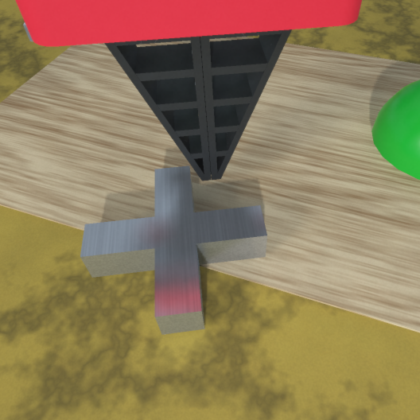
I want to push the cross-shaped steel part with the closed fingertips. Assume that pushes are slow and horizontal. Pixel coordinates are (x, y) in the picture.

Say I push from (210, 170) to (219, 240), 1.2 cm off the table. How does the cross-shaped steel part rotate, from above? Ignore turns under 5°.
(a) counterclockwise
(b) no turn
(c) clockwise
c
